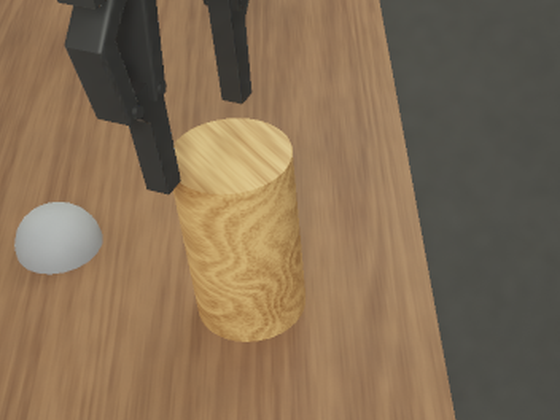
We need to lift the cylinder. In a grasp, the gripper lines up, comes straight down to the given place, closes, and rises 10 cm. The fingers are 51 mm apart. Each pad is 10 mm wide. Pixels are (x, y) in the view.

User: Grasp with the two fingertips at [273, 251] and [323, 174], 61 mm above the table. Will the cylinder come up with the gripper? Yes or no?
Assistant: No
